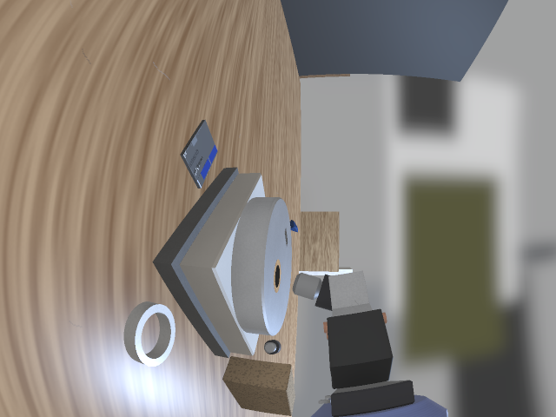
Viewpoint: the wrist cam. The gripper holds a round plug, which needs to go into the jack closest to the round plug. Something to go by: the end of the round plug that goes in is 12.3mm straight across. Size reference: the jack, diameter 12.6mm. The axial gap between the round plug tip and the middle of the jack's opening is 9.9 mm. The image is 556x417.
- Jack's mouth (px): (277, 276)
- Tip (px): (294, 282)
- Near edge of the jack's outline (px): (275, 275)
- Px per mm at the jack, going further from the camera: 0.4
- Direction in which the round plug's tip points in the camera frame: [-0.94, -0.26, 0.24]
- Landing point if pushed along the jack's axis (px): (276, 281)
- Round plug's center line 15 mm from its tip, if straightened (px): (323, 283)
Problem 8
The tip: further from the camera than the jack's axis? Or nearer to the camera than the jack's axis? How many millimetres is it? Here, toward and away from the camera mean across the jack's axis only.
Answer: Hard to tell from this view: probably between 6.0 mm nearer and 6.0 mm further. I'd look again from closer, or from another side.
